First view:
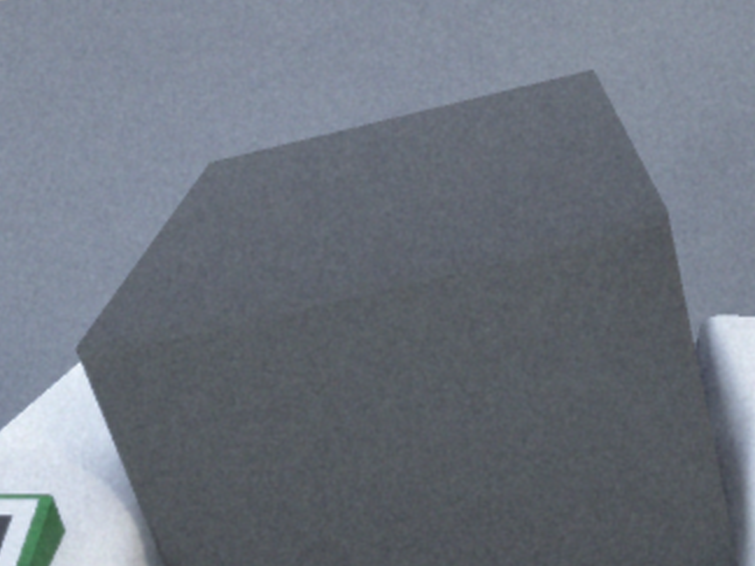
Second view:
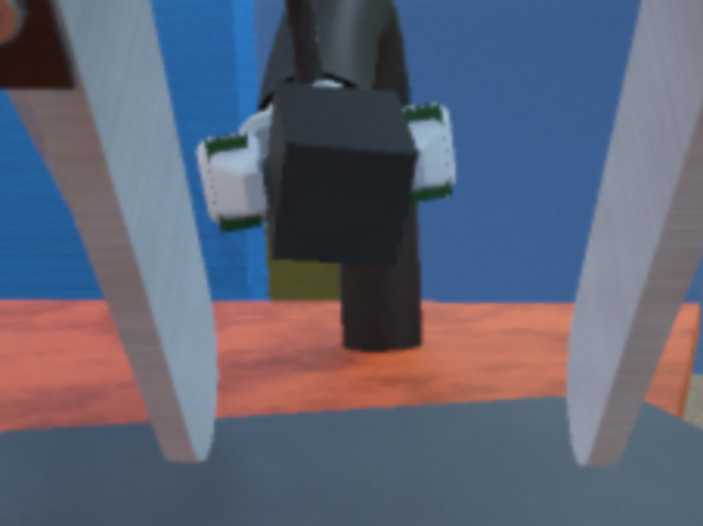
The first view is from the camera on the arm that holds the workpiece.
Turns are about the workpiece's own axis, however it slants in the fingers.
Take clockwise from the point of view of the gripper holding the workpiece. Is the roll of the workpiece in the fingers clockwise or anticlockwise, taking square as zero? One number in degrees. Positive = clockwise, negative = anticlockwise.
-15

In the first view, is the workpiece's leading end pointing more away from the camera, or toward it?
away

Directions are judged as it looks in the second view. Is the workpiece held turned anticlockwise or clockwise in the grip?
clockwise
